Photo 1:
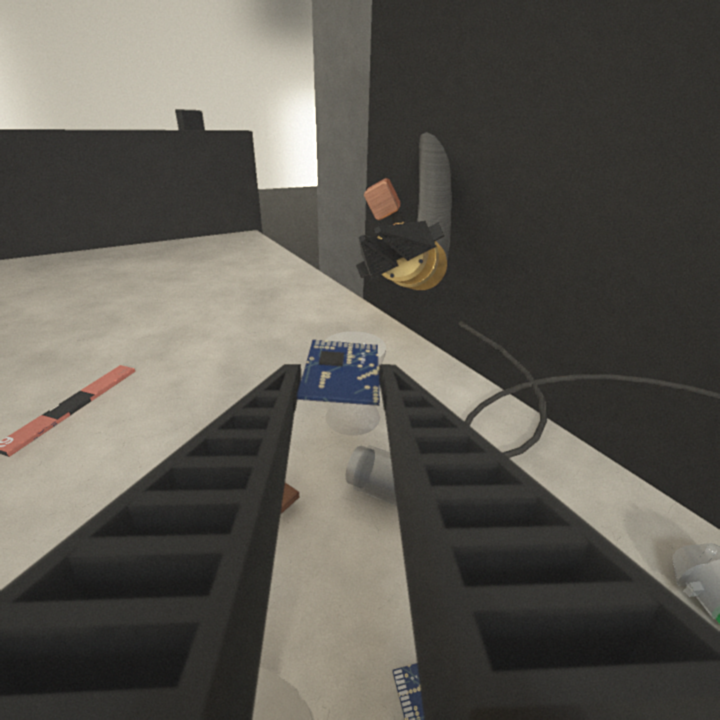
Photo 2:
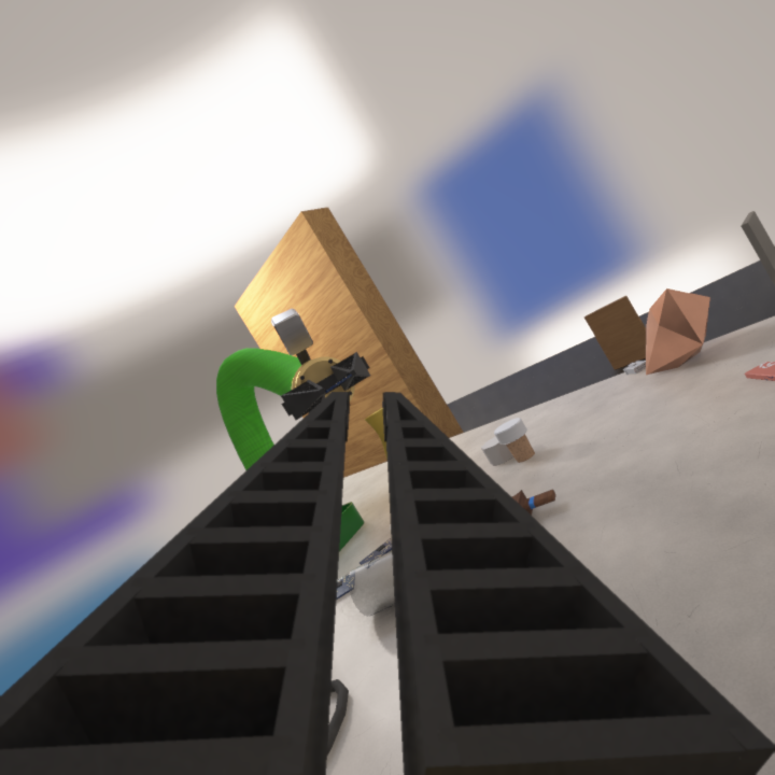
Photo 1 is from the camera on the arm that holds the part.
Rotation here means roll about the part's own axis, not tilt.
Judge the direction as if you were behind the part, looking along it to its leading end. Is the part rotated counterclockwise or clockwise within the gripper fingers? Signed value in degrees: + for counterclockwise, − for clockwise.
-3
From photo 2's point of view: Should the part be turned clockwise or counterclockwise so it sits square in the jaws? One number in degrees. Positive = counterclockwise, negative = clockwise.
-3
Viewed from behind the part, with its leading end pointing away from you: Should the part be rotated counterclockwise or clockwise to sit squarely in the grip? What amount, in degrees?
counterclockwise, 3°
